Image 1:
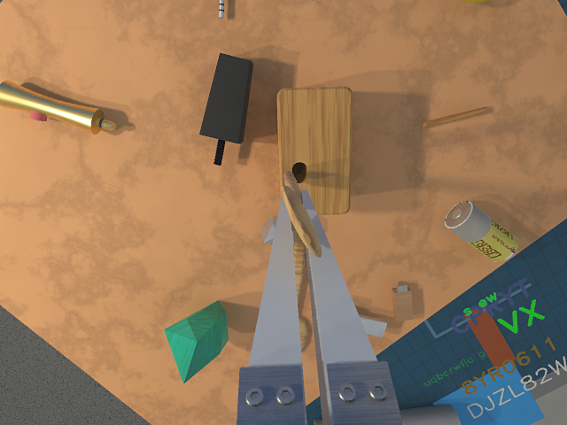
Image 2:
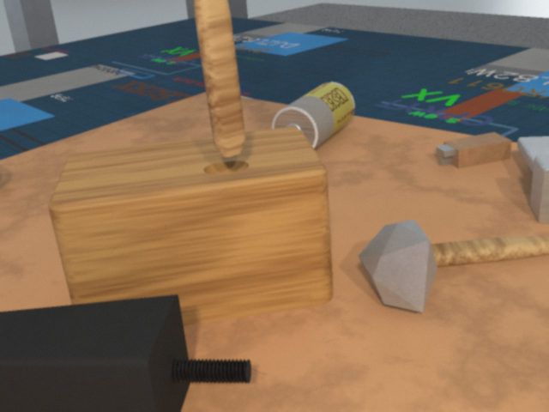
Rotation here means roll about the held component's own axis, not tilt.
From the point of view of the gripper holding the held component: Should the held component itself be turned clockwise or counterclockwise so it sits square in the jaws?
clockwise

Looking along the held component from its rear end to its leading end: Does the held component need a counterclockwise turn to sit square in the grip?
no

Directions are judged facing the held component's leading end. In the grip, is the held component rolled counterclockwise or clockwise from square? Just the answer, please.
clockwise

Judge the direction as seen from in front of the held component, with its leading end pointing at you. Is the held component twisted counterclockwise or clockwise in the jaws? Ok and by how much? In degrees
27 degrees clockwise
